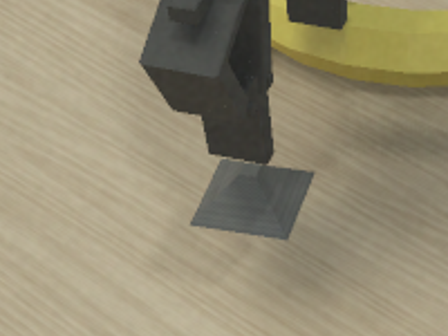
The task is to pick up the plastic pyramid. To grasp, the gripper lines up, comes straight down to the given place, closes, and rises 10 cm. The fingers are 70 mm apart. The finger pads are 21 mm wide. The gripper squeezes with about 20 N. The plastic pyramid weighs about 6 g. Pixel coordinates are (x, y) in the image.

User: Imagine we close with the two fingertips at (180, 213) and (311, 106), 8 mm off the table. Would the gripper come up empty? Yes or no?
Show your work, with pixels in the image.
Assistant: Way in: clear.
The fingers overlap it by 6 mm from their tips.
They meet a corner or a slope.
That's too steep for friction to hold.
Answer: Yes
